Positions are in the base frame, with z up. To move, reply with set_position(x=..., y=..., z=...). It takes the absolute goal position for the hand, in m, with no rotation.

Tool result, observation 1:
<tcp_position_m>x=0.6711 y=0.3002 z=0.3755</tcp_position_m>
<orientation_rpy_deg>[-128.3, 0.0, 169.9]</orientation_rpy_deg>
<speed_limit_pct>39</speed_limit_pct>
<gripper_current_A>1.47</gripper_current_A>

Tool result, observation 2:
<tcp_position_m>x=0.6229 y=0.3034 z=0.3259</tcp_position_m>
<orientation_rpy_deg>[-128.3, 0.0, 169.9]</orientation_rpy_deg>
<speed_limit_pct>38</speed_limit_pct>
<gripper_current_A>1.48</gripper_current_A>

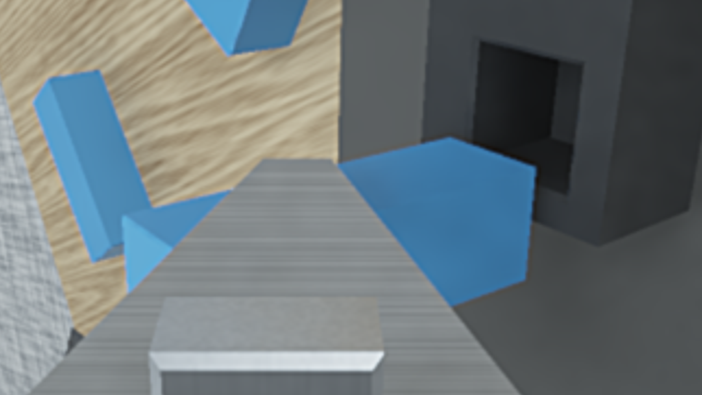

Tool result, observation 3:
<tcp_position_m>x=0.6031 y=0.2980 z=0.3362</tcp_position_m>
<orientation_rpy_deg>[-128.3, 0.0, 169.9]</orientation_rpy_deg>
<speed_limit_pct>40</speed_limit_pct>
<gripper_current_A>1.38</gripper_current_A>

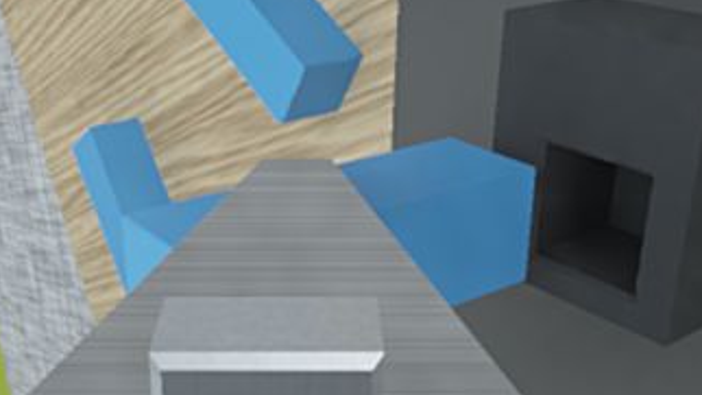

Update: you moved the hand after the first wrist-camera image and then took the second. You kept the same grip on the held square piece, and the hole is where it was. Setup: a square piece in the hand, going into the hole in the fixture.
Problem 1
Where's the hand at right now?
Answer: x=0.6031 y=0.2980 z=0.3362
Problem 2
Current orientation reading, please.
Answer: [-128.3, 0.0, 169.9]
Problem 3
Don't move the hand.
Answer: set_position(x=0.6031, y=0.2980, z=0.3362)
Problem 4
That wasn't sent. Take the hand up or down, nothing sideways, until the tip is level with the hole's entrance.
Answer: set_position(x=0.6031, y=0.2980, z=0.3244)
